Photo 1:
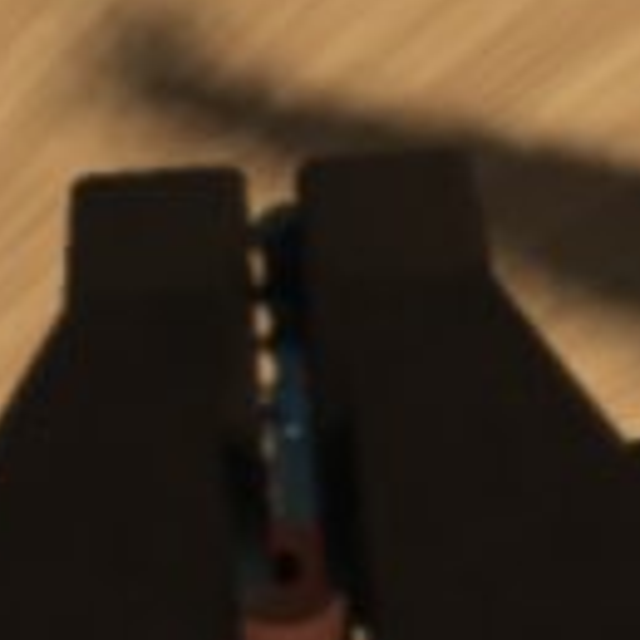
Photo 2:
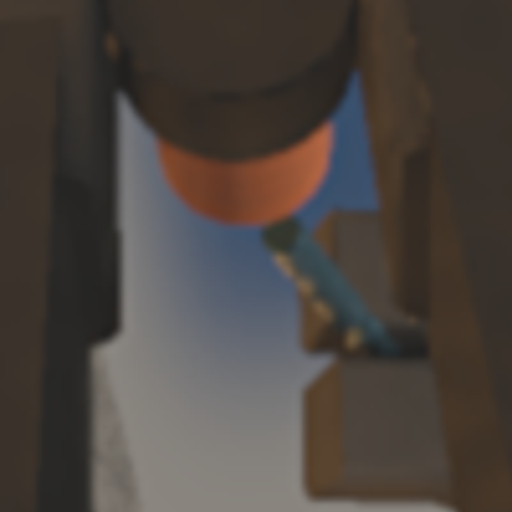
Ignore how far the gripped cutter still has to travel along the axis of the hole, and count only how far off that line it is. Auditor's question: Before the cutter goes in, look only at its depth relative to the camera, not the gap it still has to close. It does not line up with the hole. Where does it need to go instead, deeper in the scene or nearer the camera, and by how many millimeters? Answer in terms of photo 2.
Deeper in the scene, 1.1 mm
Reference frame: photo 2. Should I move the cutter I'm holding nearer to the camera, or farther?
I should move it farther.
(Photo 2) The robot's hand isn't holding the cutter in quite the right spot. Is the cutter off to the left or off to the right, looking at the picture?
It's off to the right.
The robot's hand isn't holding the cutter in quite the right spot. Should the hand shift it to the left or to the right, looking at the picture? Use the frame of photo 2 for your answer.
It should shift it to the left.
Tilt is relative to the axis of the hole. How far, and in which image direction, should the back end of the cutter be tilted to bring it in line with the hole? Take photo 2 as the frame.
12° to the left
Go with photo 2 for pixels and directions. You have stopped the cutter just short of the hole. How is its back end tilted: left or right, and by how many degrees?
Right, 12°
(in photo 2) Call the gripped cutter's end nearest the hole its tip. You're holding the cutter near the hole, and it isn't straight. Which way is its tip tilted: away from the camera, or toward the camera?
toward
